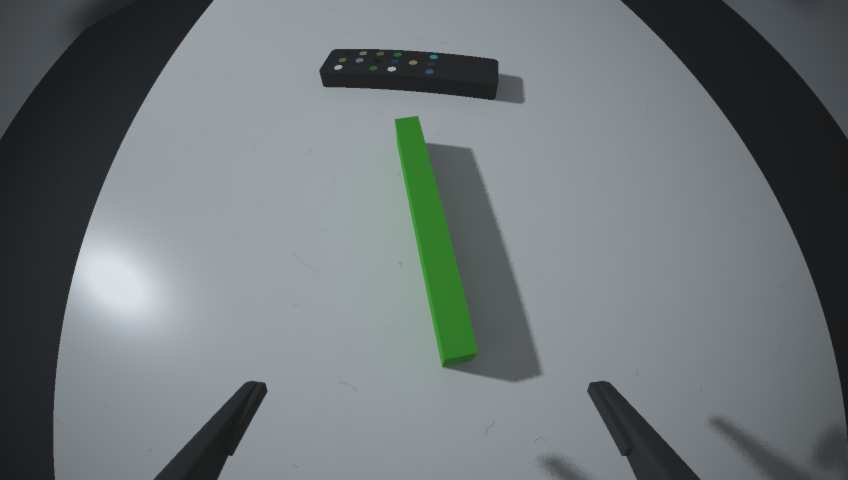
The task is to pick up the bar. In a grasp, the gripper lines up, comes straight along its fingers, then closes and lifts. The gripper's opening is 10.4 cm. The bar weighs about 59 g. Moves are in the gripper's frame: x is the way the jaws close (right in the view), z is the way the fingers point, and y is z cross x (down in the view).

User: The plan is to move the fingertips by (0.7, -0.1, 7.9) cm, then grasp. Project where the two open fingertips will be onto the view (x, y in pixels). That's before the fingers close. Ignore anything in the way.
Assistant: (338, 286) and (541, 285)

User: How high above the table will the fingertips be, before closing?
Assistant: 2.3 cm

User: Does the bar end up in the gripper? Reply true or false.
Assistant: true

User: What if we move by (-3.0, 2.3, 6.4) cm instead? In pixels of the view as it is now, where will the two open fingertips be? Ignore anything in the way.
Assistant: (269, 338) and (471, 344)
